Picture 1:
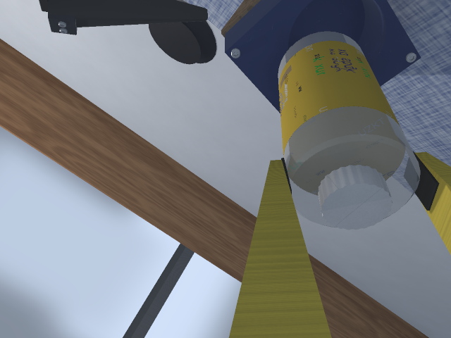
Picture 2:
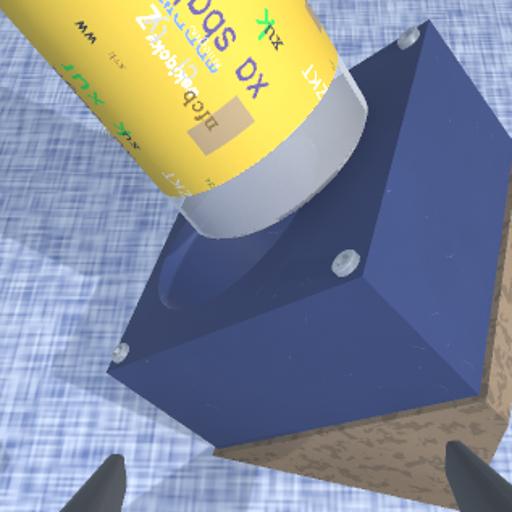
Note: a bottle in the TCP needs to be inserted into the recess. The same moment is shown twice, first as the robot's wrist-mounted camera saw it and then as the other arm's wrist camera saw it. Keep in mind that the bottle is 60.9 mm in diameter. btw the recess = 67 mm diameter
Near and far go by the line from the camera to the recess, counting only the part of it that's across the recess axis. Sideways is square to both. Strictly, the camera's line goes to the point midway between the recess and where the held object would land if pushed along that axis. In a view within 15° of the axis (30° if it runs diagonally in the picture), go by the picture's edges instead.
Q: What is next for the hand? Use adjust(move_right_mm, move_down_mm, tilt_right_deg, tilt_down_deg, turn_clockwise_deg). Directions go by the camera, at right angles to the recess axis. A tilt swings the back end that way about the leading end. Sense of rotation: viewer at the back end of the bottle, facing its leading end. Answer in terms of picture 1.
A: adjust(8.7, -20.3, 4, -6, 0)
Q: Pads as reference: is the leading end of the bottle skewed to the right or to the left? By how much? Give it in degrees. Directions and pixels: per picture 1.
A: 5 degrees right
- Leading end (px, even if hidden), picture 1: [320, 72]
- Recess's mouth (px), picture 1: [336, 42]
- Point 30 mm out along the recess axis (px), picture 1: [348, 55]
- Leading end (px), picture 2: [278, 165]
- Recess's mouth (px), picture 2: [232, 220]
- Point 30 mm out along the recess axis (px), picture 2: [159, 152]
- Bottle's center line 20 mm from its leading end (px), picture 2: [238, 111]
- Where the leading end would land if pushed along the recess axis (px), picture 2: [287, 175]
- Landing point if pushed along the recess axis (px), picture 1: [319, 70]
